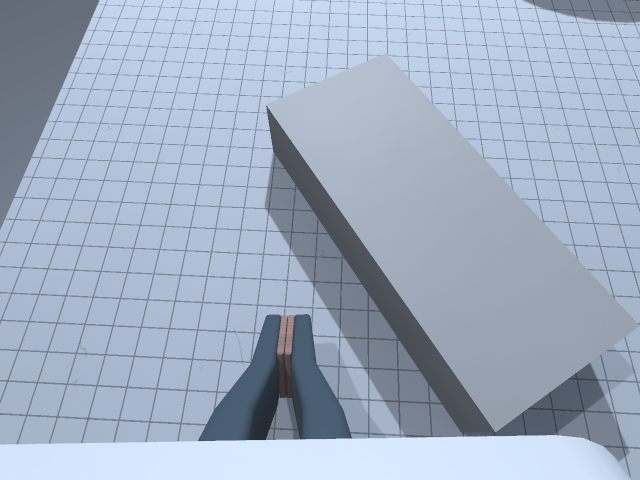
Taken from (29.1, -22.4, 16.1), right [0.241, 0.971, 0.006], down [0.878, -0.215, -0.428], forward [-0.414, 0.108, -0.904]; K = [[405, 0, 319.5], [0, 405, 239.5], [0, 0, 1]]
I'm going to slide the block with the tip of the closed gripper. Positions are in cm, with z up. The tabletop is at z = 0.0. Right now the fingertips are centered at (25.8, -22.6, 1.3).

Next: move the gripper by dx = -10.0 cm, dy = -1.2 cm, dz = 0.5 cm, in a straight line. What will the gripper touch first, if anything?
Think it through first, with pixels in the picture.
Path of the gripper's tip: (288, 335) to (216, 124)
Height above the table: 1.3 cm to 1.8 cm
Nothing is in the way.
Answer: Nothing
